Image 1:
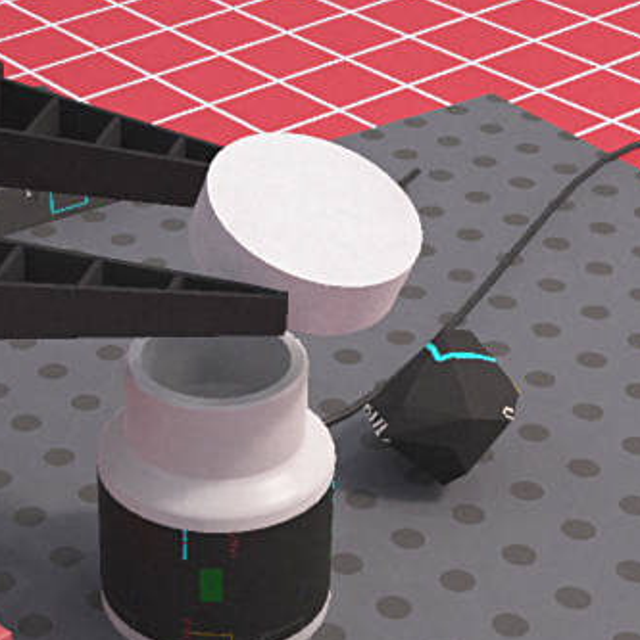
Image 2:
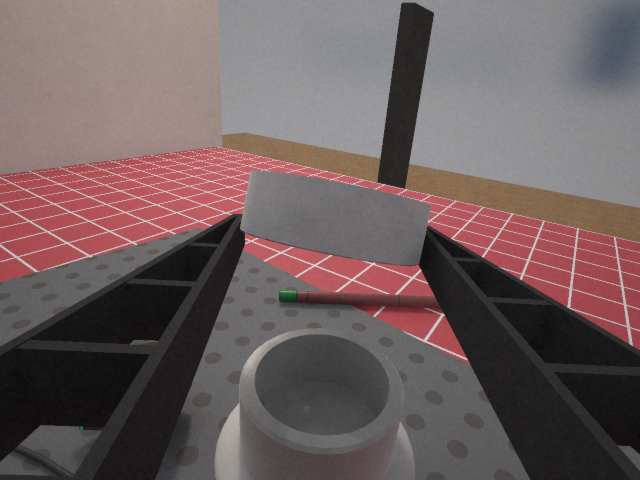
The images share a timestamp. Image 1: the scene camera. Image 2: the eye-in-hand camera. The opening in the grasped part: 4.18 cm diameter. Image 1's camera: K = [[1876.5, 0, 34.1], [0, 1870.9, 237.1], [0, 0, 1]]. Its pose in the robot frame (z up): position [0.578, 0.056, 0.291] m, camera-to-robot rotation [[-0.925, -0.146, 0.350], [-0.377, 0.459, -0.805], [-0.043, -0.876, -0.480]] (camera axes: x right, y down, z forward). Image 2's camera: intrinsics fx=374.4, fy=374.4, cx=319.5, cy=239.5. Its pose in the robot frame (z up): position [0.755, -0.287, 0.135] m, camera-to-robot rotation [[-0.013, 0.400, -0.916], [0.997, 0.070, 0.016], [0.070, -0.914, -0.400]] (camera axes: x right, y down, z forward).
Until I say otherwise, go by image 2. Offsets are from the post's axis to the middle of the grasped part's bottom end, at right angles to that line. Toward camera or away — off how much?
17 mm away from the camera.
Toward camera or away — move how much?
17 mm toward the camera.
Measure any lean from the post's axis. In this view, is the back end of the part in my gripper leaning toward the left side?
No
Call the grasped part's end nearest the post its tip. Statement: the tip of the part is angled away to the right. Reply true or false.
false
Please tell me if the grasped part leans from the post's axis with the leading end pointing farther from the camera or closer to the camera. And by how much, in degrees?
Closer, 20°
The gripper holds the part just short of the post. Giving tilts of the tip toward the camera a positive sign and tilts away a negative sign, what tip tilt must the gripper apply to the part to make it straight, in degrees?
-20°
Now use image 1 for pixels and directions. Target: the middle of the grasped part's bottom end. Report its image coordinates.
[293, 256]
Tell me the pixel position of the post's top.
[215, 356]
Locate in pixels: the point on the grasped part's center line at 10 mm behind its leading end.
[308, 222]
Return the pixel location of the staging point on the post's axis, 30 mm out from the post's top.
[216, 238]
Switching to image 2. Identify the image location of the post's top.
[322, 376]
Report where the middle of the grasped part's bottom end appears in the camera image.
[329, 245]
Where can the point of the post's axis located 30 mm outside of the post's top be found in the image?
[332, 270]
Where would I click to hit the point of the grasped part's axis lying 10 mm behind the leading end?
[336, 207]
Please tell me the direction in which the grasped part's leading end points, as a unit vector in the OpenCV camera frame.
[-0.19, 0.98, 0.07]
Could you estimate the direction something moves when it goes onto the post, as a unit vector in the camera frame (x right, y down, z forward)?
[-0.07, 0.91, 0.40]
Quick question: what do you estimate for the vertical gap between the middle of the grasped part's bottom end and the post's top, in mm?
28 mm
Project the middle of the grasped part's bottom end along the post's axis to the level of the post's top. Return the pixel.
[321, 334]
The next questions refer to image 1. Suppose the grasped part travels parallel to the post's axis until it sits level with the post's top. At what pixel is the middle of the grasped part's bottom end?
[290, 368]
